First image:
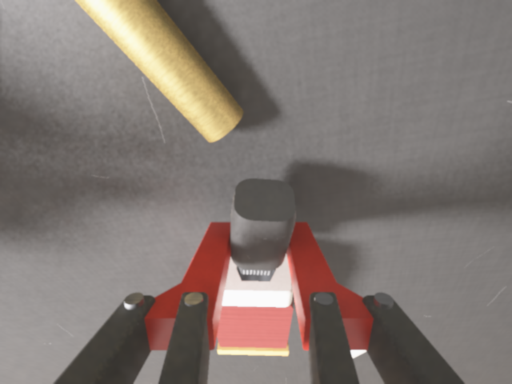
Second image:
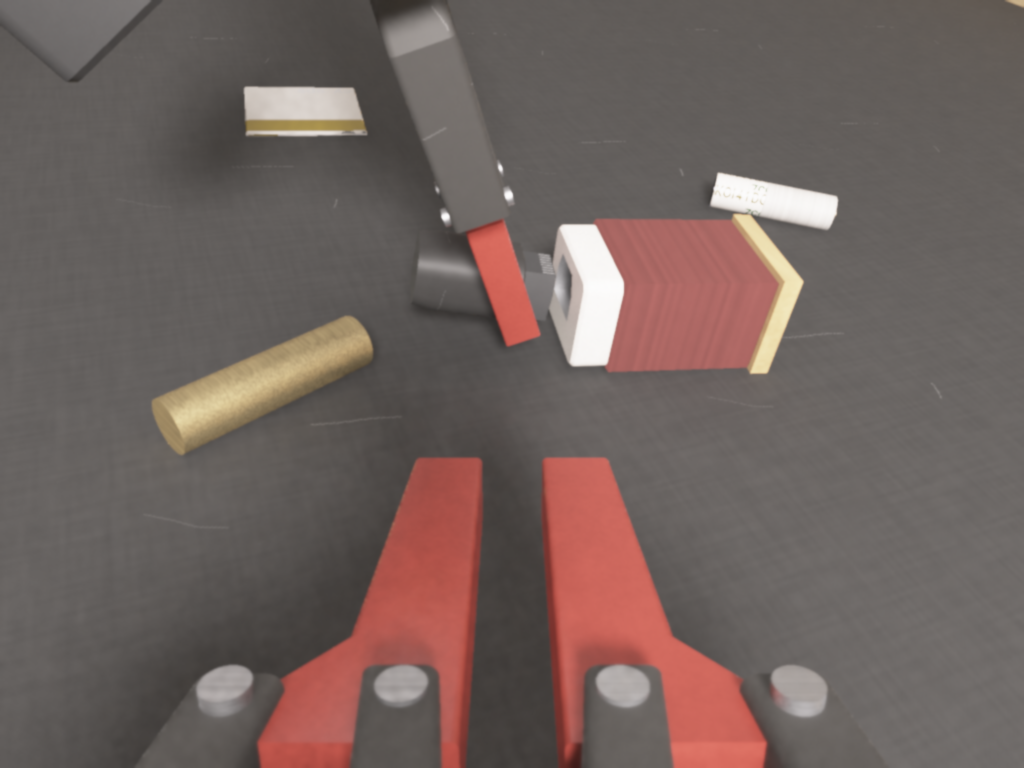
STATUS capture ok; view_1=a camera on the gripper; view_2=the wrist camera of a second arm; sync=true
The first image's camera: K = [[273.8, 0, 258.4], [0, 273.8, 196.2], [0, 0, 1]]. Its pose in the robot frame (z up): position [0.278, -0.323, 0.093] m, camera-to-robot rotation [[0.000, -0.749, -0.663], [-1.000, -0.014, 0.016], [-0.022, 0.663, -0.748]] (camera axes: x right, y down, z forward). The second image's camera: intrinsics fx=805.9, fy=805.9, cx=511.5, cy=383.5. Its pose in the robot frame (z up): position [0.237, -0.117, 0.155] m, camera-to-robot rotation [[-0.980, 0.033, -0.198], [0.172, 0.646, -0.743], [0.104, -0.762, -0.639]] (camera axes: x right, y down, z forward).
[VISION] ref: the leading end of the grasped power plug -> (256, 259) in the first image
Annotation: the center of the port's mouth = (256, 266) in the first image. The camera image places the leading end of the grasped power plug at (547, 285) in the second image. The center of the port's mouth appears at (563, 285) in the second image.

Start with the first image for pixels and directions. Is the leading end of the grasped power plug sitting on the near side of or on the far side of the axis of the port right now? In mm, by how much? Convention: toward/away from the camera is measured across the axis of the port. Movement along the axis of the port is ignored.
Far side, 0.1 mm
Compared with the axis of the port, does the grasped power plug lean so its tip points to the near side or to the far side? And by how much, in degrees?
Far side, 7°
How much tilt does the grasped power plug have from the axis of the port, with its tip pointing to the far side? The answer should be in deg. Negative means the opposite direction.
+7
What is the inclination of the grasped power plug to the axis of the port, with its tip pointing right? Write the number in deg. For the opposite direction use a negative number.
-4
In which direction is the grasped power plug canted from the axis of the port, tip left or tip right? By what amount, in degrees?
Left, 4°
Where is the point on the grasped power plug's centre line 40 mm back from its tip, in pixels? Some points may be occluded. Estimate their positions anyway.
(264, 201)
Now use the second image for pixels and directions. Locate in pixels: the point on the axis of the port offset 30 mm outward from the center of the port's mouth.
(468, 285)
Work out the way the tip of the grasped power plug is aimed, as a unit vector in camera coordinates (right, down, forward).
[0.97, 0.11, 0.21]
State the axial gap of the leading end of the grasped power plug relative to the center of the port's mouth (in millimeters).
5.2 mm
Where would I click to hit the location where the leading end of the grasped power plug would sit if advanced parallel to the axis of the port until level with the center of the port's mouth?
(563, 285)
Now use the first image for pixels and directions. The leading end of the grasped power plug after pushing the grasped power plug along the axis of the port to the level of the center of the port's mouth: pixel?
(256, 266)
